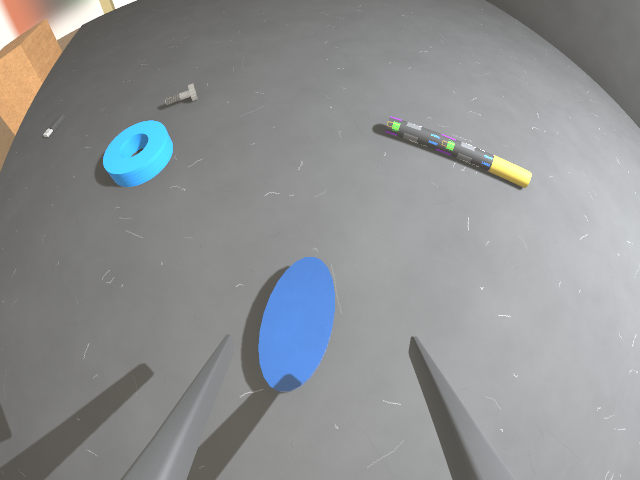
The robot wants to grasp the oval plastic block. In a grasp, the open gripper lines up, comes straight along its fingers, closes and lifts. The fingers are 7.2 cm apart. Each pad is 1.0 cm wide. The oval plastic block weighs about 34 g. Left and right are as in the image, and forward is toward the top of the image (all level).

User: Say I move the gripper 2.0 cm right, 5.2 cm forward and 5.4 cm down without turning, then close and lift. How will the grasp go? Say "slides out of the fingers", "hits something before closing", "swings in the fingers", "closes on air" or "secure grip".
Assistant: hits something before closing

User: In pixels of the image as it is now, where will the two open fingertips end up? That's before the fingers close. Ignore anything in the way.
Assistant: [295, 275] and [409, 275]

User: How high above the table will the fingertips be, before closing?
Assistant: 1.3 cm
